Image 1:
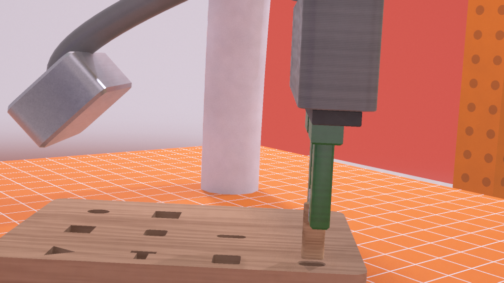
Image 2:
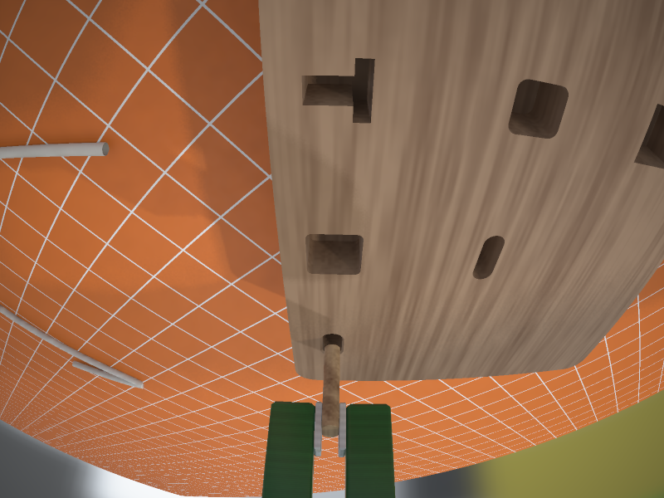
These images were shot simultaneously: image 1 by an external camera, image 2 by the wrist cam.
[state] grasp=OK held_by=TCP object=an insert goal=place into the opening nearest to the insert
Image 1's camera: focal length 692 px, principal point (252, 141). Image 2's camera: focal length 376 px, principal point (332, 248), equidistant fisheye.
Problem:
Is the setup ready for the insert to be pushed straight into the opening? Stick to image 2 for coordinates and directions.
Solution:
Yes. It's lined up and straight, so push it straight in.
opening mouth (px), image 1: (311, 263)
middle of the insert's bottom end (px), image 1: (312, 258)
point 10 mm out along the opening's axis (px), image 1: (312, 243)
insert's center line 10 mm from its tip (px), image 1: (313, 237)
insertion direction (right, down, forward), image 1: [-0.04, 0.99, 0.14]
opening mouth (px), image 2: (332, 345)
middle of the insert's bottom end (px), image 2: (332, 352)
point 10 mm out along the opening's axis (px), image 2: (331, 372)
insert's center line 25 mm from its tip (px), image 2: (330, 425)
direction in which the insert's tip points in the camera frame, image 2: [0.02, -0.69, 0.72]
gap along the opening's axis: 2.8 mm
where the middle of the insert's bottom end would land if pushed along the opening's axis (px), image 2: (332, 345)
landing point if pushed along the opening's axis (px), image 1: (312, 263)
